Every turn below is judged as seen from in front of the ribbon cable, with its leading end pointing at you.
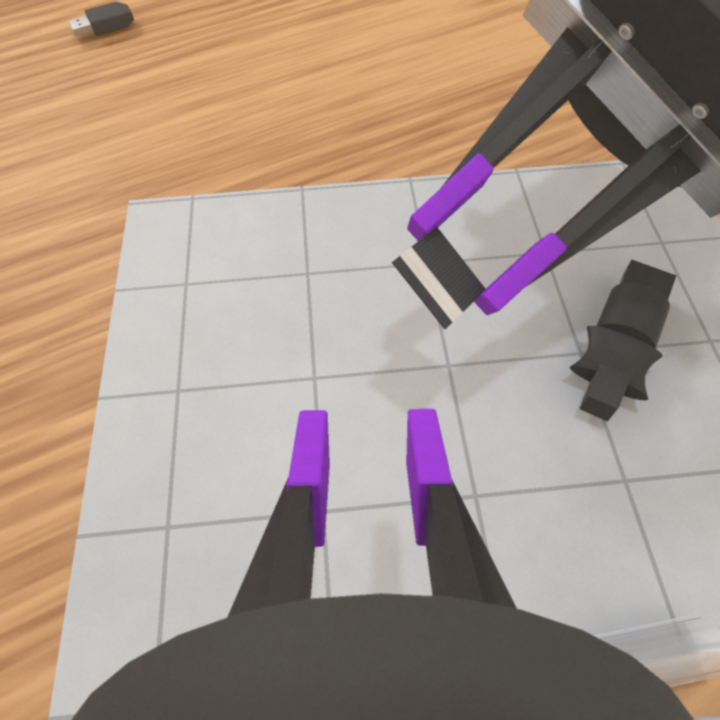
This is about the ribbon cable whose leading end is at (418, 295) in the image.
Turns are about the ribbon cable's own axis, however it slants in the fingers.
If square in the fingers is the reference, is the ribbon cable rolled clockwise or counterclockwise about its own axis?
Clockwise
